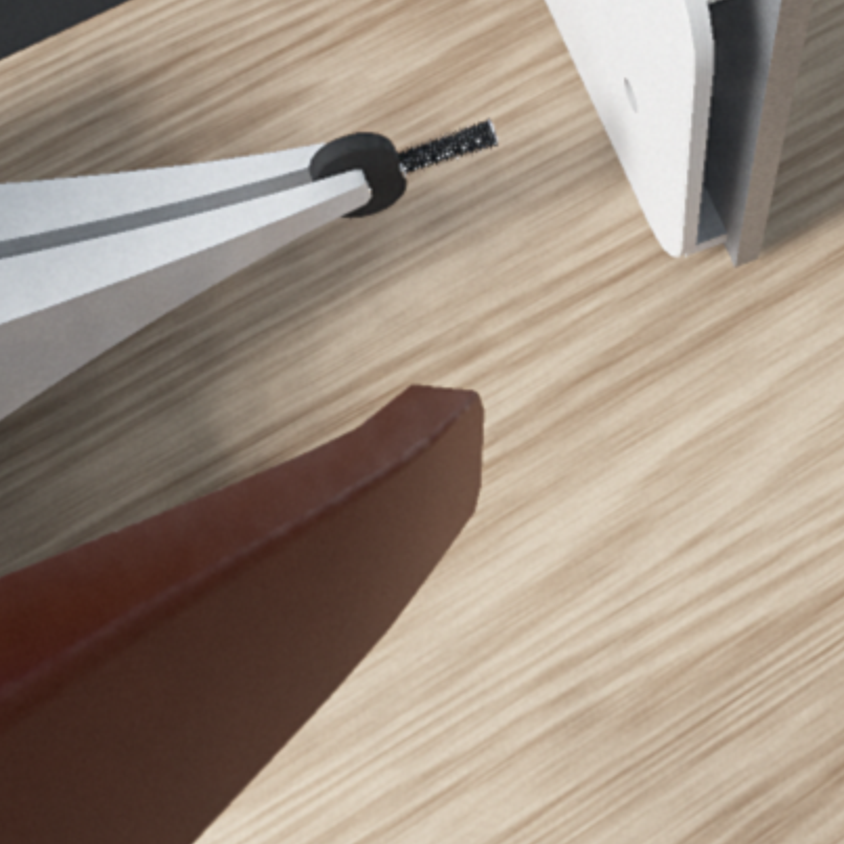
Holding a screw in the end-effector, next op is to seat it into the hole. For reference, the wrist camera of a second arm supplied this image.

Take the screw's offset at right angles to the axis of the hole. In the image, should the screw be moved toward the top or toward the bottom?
Bottom

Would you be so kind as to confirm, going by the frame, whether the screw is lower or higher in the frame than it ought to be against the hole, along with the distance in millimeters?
Higher, 2 mm

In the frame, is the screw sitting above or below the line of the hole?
Above
